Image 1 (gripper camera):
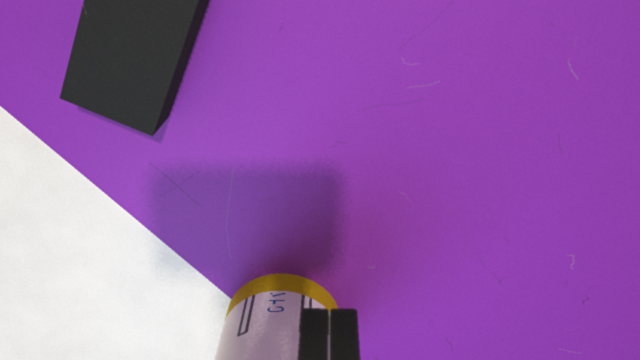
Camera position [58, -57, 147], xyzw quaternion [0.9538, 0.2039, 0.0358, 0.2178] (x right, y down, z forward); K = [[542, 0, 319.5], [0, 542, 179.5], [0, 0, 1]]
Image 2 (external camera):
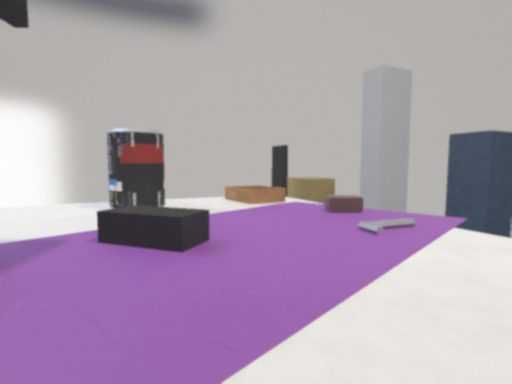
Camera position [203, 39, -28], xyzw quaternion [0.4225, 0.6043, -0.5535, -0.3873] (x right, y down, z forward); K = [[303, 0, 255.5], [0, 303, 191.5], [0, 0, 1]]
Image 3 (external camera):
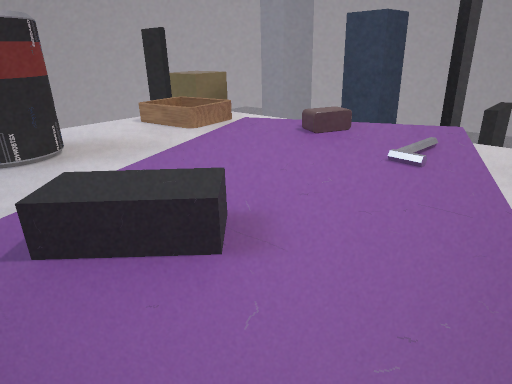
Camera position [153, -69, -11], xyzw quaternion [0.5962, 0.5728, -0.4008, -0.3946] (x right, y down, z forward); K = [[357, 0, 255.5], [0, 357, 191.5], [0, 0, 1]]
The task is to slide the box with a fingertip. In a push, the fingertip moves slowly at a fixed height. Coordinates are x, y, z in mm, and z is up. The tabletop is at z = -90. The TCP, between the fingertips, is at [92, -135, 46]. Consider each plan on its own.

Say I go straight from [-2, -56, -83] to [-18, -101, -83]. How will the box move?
It slides, and turns counterclockwise by about 25° (seen from above).

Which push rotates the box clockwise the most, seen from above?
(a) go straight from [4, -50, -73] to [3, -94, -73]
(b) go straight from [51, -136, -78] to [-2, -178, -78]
(b)

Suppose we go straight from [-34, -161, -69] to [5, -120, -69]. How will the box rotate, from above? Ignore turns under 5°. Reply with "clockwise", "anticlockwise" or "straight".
anticlockwise

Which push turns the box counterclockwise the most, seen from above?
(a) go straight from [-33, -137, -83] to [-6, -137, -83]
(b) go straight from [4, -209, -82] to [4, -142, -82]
(a)

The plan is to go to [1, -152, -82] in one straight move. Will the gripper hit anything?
Yes.

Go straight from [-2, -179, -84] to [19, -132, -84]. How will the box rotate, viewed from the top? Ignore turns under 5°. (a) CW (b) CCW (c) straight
b
